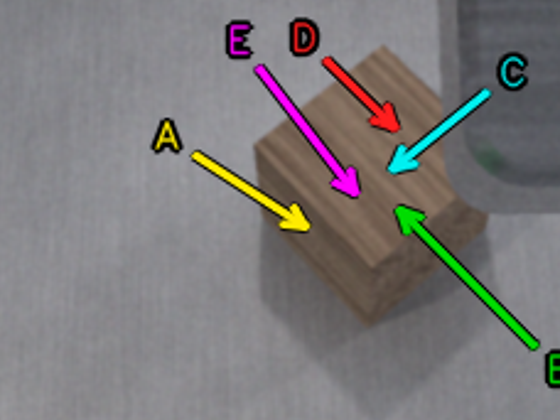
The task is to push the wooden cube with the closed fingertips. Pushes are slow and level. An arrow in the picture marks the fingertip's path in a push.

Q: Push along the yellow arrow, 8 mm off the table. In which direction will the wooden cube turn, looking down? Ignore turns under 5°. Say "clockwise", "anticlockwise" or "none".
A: anticlockwise
